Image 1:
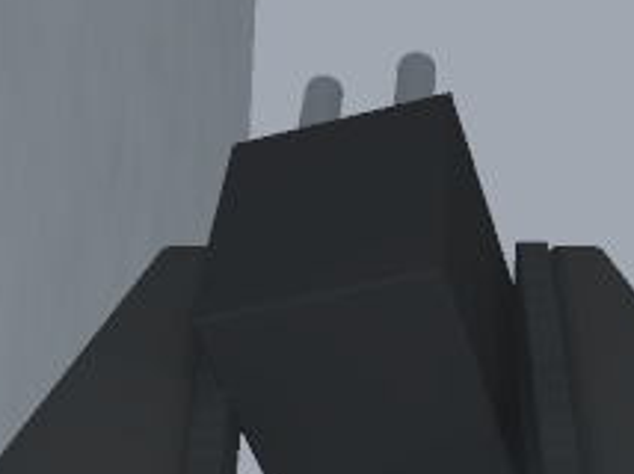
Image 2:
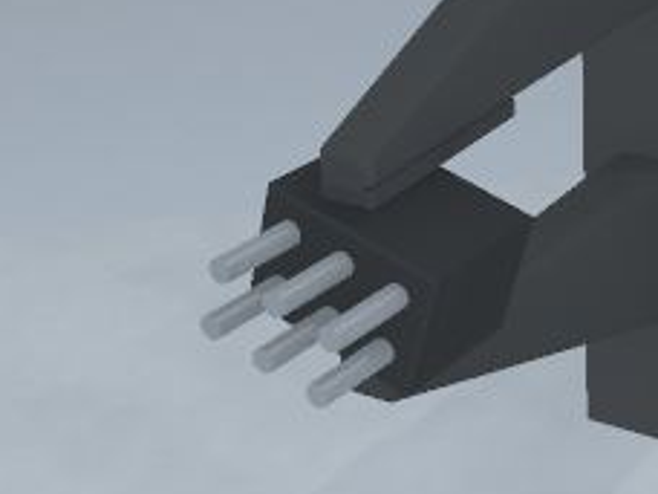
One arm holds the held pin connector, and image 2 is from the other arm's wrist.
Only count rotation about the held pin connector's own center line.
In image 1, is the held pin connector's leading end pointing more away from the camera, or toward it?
away
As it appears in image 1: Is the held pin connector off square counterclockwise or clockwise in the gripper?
counterclockwise
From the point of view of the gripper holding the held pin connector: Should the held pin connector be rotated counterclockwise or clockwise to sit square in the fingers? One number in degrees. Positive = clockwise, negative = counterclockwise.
17.4
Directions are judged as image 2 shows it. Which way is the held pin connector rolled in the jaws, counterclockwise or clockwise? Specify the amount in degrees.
clockwise, 17.4 deg
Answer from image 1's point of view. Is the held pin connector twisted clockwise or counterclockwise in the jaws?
counterclockwise
